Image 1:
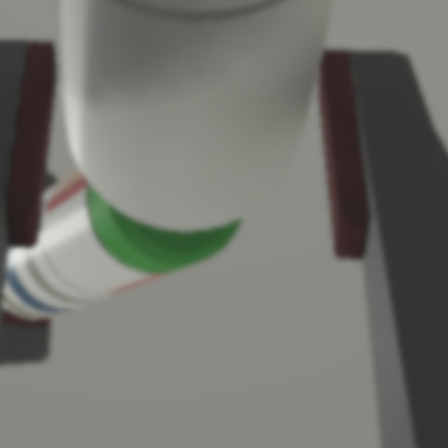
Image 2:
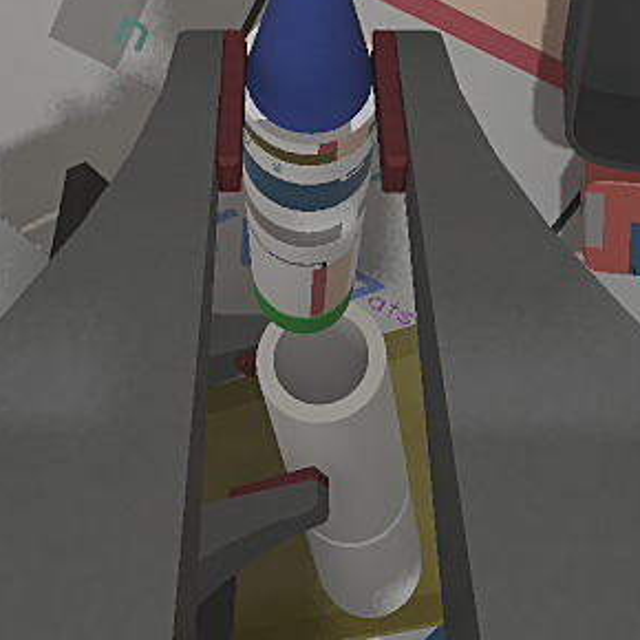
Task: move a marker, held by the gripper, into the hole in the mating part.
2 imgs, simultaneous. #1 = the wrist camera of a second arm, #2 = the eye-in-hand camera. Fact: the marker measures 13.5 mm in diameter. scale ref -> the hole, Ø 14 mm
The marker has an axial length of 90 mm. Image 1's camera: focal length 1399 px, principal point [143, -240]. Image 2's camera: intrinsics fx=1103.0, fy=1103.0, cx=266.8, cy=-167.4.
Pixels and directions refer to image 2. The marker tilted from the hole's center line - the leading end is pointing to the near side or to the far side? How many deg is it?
far side, 18°
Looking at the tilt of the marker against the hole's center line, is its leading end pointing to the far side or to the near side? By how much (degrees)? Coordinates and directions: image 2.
far side, 18°
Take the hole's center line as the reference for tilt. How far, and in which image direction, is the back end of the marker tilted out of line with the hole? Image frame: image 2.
4° to the right
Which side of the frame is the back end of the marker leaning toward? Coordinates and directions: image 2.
Right
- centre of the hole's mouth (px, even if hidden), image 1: [184, 110]
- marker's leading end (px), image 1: [180, 185]
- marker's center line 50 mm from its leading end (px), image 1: [61, 251]
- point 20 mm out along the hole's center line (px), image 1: [181, 190]
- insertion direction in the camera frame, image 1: [-0.01, -0.57, -0.82]
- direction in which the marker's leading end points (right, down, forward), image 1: [0.27, -0.42, -0.87]
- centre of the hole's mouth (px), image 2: [320, 356]
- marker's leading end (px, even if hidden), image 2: [303, 282]
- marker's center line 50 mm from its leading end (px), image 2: [307, 132]
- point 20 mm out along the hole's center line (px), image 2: [301, 277]
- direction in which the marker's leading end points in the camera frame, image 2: [0.02, 0.62, 0.79]
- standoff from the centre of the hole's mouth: 18.8 mm
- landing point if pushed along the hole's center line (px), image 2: [320, 357]
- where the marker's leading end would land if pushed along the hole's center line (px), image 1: [183, 110]
